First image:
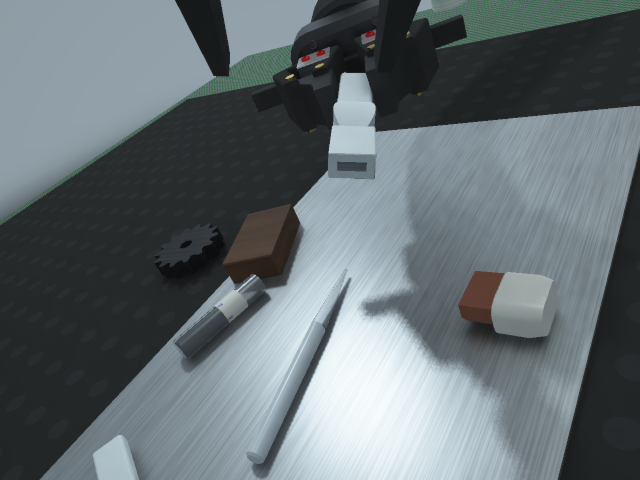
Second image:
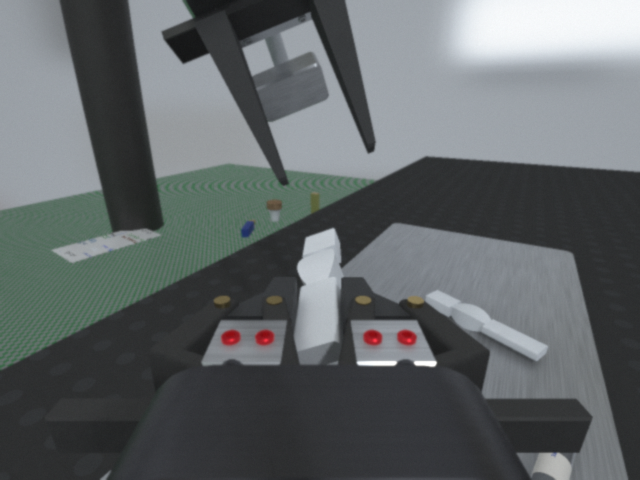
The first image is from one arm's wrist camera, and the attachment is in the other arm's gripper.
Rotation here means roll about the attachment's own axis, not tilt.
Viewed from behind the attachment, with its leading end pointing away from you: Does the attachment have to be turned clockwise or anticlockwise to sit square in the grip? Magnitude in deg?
clockwise, 20.6°
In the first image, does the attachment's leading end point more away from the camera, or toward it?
toward
